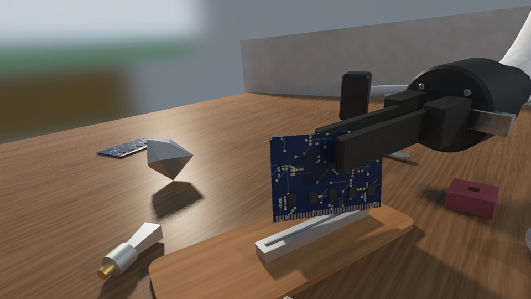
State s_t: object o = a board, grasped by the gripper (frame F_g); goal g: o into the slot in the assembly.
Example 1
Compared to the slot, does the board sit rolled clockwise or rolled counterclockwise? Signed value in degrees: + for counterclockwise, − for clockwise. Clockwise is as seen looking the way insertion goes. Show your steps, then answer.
Across its leading end, its midline runs from (275, 221) to (377, 207)
Matched to the slot, that would run from (283, 228) to (367, 201)
So it's rolled about 17° clockwise
So: -17

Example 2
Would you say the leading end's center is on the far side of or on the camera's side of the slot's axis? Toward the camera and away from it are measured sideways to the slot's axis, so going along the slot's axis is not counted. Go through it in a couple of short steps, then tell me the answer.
Leading end at (329, 214), slot at (316, 222)
Gap along the axis ≈ 2.8 mm
Pushed straight in, it lands at (328, 217)
Its miss has a component of 5.7 px away from the camera
Scale that way ≈ 0.85 px/mm
Offset = 5.7 / 0.85 = 6.7 mm
So: Far side

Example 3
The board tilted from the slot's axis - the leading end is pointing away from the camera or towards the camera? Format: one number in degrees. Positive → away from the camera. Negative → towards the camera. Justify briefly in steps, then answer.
If it were straight, the board would be seen about 58° from end-on
It's seen about 66° from end-on
Its tail end leans 66 - 58 = 8° away from the camera, so its leading end points towards the camera
So: -8

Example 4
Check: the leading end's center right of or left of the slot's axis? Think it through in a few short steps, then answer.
Leading end at (329, 214), slot at (316, 222)
Gap along the axis ≈ 2.8 mm
Pushed straight in, it lands at (328, 217)
Its miss has a component of 12.1 px right
Scale that way ≈ 1.56 px/mm
Offset = 12.1 / 1.56 = 7.8 mm
So: Right

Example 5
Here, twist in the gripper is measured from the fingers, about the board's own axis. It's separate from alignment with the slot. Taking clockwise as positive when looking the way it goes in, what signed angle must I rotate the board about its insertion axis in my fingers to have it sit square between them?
-17°
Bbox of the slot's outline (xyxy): [265, 203, 360, 246]
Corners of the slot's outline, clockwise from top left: (265, 243), (357, 203), (360, 205), (267, 246)
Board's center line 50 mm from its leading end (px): (328, 139)
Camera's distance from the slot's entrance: 19.3 cm
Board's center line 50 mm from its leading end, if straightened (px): (329, 142)
